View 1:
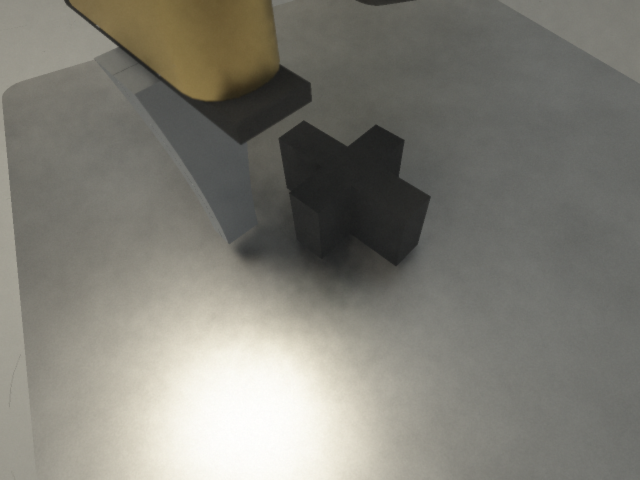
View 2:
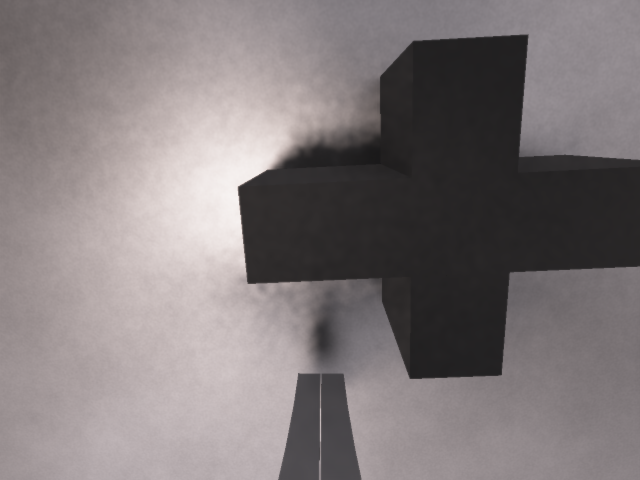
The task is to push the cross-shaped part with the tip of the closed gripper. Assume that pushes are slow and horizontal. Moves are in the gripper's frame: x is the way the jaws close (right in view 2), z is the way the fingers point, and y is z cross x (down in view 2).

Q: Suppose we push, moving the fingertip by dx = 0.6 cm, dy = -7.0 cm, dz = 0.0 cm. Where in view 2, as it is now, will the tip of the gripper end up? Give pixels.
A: [350, 110]

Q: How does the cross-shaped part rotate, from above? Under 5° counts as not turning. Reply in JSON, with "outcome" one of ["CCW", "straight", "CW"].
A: {"outcome": "CW"}

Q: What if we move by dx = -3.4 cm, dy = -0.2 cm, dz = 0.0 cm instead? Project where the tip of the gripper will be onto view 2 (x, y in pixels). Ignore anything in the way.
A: [188, 391]
